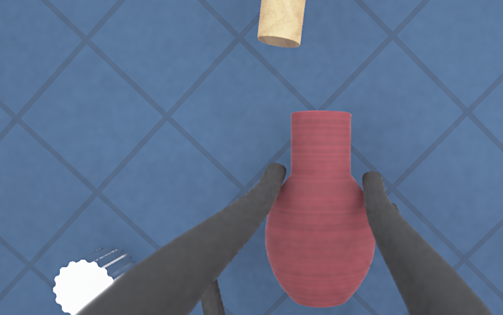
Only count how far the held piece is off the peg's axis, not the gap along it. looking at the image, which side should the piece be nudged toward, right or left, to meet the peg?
left

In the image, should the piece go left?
Yes

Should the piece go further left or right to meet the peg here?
left

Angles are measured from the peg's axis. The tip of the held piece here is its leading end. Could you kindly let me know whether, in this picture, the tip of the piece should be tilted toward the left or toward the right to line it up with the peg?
The tip should be tilted toward the right.

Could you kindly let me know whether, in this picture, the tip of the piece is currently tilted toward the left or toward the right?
The tip is tilted toward the left.

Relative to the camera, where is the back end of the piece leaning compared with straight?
Toward the camera
